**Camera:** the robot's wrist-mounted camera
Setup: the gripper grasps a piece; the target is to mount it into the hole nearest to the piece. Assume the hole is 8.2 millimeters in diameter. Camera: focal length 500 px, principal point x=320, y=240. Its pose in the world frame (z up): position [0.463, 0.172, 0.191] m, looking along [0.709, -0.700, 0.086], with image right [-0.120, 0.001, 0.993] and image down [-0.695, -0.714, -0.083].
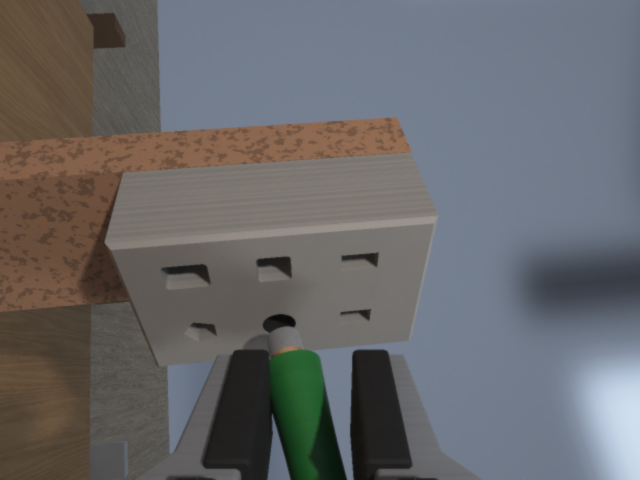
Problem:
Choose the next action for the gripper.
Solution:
Tilt the piece's back end 8 deg left, pivoting on its tip. Move the piece 1 mm left and 4 mm away from the camera. Then push it straight in.
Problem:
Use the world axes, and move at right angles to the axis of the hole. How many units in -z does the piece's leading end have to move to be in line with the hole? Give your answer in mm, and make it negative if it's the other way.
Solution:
1
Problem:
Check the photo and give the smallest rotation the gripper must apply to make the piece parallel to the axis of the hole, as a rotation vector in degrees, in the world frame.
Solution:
[0, -8, -1]
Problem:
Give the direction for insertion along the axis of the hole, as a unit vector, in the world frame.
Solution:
[1.00, 0.00, 0.00]
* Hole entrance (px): x=279, y=324
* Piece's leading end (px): x=282, y=336
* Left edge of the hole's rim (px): x=262, y=325
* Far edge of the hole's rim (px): x=280, y=334
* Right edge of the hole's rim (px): x=295, y=322
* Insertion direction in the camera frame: [-0.12, -0.69, 0.71]
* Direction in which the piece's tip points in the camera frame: [-0.26, -0.69, 0.68]
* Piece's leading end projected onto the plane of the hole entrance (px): x=280, y=314
